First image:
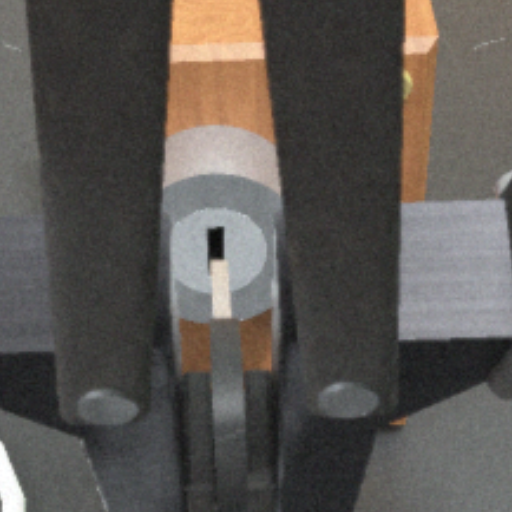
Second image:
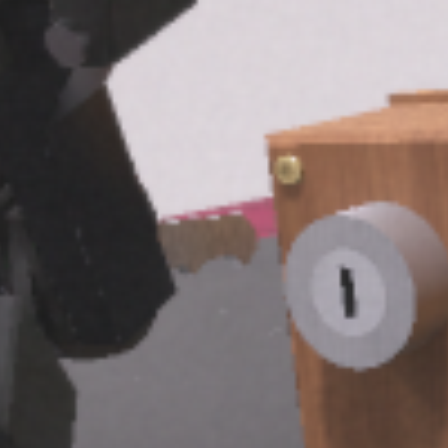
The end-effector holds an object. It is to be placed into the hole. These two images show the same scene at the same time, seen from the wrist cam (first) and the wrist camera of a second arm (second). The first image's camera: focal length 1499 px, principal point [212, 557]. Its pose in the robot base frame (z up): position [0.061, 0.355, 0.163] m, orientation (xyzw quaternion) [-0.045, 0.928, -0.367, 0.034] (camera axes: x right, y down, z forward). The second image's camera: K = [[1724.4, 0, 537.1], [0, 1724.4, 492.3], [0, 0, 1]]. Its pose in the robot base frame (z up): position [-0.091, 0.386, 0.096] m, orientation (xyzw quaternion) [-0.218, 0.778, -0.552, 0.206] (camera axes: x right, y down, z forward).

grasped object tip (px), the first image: [219, 276]
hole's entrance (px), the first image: [215, 251]
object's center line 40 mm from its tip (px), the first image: [231, 490]
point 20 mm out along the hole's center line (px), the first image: [218, 347]
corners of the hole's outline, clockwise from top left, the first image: [206, 227], [223, 226], [225, 275], [208, 276]
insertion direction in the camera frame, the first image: [-0.01, -0.73, 0.69]
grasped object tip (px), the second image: [252, 239]
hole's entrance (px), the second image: [348, 293]
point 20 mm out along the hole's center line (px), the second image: [270, 322]
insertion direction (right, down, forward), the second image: [0.46, -0.31, 0.83]
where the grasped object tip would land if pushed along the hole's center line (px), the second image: [341, 211]
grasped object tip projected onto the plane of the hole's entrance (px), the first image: [216, 170]

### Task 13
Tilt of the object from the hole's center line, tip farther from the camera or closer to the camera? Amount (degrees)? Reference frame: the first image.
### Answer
farther, 6 degrees

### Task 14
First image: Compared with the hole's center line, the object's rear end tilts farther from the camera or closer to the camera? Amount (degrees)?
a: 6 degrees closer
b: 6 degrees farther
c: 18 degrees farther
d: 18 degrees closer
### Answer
a

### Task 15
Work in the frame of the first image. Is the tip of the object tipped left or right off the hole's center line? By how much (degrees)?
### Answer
left, 1 degree

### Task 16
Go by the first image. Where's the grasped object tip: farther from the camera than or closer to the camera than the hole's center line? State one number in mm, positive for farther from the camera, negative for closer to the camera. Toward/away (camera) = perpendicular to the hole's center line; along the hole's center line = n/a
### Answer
-12

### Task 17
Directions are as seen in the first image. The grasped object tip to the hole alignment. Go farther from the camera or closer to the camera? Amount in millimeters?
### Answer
farther, 12 mm

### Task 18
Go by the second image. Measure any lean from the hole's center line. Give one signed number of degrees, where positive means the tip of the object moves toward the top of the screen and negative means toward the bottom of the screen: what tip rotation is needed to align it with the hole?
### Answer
6
